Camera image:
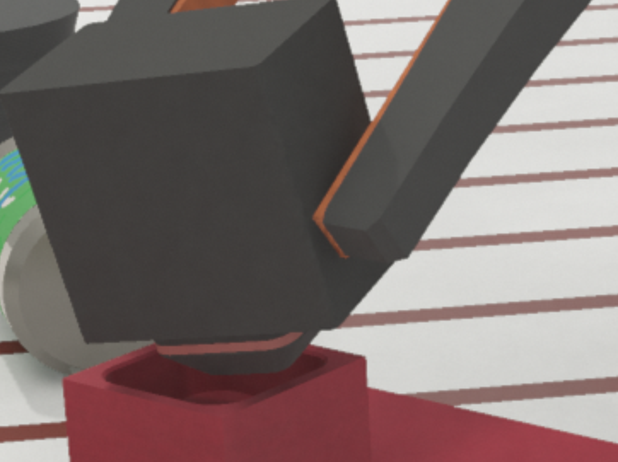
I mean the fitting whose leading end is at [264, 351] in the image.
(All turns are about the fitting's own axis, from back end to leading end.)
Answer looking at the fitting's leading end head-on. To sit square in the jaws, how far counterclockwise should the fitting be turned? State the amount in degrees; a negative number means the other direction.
15

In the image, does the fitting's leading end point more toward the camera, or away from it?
away

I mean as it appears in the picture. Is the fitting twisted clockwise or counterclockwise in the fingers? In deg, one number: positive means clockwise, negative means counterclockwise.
-15

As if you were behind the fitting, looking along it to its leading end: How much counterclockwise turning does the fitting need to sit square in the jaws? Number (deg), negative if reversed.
-15
